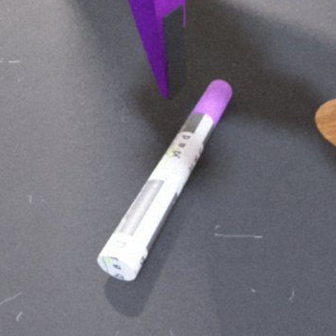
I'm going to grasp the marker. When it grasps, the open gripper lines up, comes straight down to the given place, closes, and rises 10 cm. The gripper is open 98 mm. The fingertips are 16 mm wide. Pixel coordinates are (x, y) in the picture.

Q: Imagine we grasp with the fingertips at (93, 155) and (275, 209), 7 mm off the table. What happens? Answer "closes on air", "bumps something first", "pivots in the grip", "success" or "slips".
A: success
